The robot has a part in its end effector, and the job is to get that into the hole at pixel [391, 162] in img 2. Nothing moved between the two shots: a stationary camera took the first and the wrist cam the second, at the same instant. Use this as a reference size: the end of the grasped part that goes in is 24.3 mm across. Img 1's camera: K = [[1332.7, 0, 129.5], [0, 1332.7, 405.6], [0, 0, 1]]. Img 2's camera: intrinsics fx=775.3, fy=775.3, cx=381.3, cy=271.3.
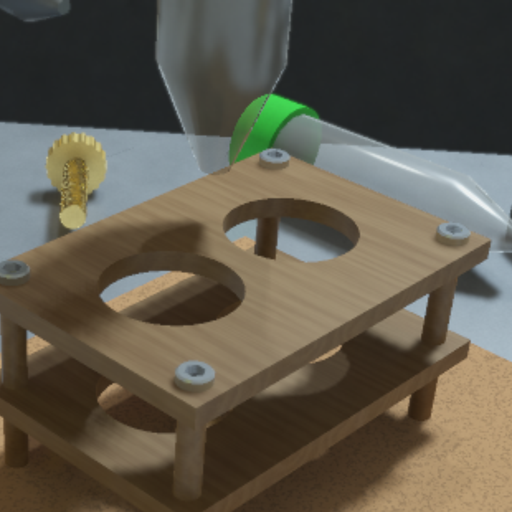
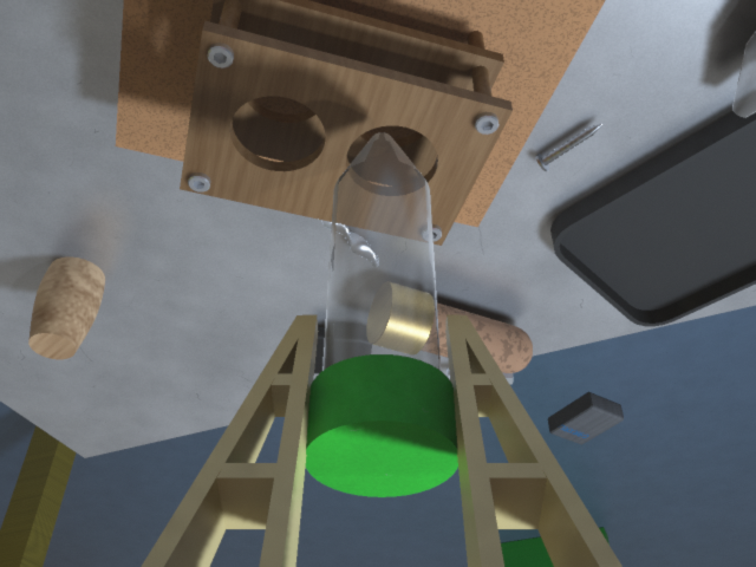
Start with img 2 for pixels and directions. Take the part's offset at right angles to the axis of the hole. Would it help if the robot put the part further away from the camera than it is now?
Yes
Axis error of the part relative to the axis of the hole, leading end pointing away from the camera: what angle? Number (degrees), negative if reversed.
0.7
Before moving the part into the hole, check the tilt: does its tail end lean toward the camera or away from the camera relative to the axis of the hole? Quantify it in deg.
toward, 0.7°
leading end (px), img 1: (214, 168)
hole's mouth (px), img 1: (290, 228)
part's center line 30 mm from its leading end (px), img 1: (223, 16)
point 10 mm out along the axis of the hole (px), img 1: (296, 182)
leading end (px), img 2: (381, 141)
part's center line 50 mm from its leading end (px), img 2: (381, 280)
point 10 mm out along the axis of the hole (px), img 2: (392, 185)
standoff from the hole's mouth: 10.2 mm
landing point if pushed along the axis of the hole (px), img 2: (382, 118)
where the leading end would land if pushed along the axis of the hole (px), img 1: (211, 214)
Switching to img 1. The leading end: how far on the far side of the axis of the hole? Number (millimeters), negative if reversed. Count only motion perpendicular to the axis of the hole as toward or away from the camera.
3.3
